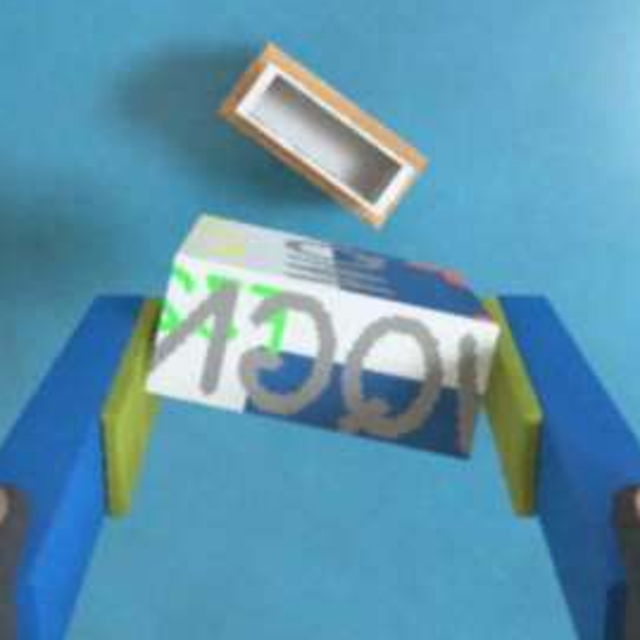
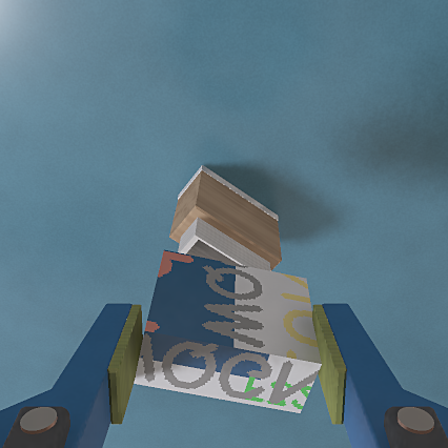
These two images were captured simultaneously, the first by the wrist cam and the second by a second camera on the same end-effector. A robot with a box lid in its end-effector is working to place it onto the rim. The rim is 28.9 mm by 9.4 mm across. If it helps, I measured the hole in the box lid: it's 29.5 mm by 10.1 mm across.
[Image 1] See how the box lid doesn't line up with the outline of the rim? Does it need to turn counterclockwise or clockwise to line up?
clockwise
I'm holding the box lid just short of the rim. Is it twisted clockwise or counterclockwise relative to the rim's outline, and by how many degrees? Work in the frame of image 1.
Counterclockwise, 23.6 degrees.
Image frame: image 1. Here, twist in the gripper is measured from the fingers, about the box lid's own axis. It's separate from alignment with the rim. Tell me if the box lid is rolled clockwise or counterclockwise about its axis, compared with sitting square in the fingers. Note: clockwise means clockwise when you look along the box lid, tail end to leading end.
clockwise
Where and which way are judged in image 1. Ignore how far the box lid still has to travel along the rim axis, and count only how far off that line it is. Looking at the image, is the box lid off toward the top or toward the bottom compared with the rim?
It's off toward the bottom of the image.
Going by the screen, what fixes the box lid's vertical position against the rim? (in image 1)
Bring it higher
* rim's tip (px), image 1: [325, 140]
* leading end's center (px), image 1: [317, 295]
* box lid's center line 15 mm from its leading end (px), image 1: [320, 328]
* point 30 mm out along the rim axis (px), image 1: [333, 156]
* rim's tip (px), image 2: [224, 269]
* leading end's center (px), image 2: [229, 286]
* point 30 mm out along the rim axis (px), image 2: [220, 343]
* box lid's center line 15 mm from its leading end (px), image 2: [227, 333]
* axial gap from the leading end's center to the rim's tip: 29.9 mm
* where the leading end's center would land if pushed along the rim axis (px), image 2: [231, 219]
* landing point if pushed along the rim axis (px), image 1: [312, 251]
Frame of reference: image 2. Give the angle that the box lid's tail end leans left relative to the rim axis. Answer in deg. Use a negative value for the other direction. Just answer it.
-0.3
